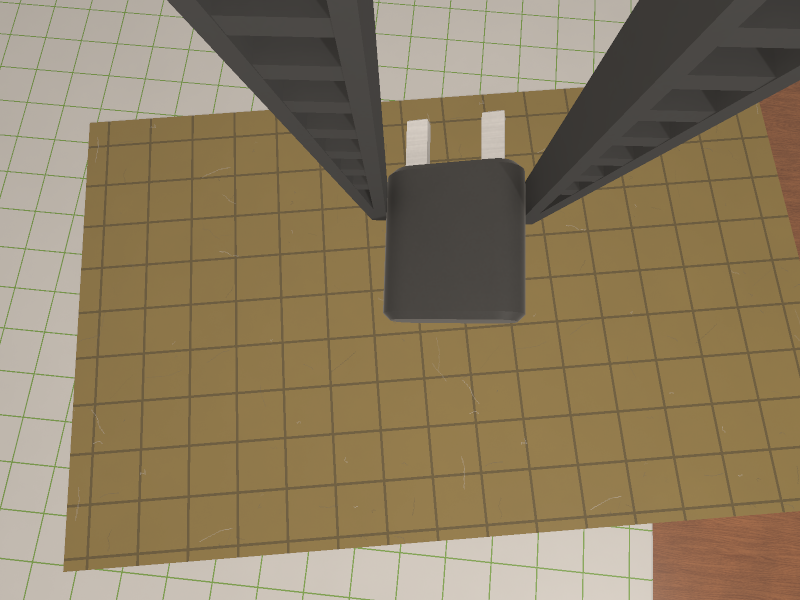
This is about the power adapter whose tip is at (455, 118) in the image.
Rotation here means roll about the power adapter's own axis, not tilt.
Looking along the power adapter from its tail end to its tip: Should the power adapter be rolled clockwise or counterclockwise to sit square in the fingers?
clockwise
